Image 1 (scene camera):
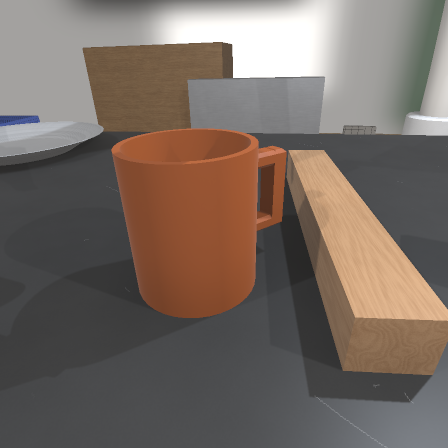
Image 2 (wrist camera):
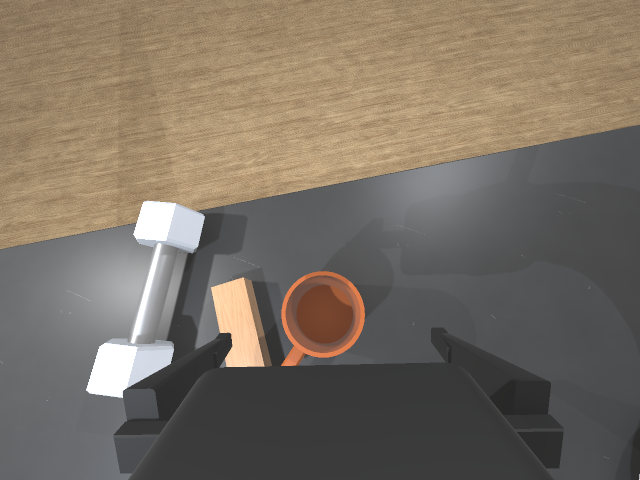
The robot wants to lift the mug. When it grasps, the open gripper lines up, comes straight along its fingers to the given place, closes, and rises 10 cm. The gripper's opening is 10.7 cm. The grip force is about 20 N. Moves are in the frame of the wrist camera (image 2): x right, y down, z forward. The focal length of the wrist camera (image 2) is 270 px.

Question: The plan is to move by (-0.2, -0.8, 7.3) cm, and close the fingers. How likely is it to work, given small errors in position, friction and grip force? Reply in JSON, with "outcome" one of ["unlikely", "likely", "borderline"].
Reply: {"outcome": "unlikely"}

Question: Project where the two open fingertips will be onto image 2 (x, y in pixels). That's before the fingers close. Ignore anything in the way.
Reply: (259, 296) and (390, 292)

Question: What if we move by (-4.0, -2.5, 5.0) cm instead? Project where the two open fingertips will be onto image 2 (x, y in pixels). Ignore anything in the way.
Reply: (199, 279) and (346, 275)

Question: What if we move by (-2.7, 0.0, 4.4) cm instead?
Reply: (214, 316) and (366, 312)

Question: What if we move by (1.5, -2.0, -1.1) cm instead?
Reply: (255, 308) and (470, 302)

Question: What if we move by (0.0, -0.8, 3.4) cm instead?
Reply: (248, 309) and (409, 304)
